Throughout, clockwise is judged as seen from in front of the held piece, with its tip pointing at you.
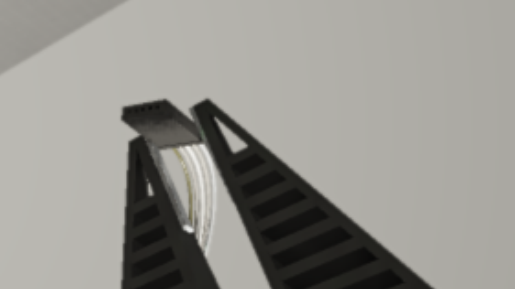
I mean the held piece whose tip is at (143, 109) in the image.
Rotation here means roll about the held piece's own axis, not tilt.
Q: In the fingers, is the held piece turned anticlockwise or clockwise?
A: clockwise
